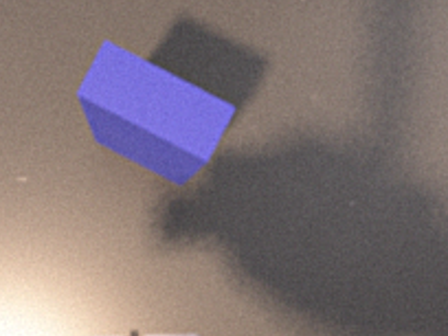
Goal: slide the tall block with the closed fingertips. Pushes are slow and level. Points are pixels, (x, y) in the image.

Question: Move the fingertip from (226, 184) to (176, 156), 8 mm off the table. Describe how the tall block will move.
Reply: It slides along with almost no turn.
